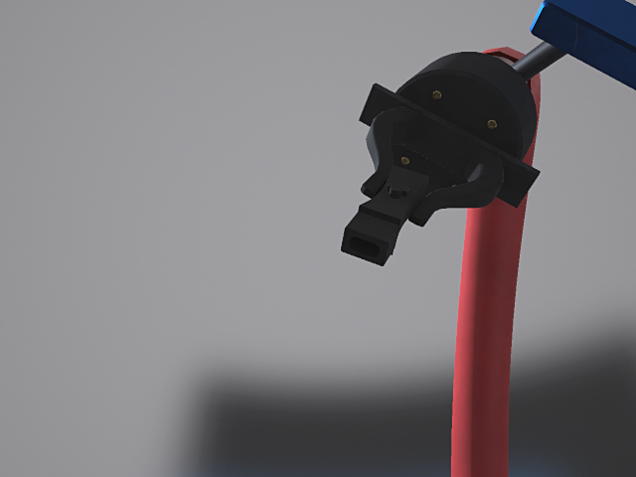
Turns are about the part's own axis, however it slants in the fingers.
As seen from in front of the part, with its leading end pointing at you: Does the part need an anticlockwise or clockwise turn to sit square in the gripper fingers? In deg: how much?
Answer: clockwise, 11 deg

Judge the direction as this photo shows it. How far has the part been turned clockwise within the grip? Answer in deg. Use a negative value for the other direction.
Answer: -11
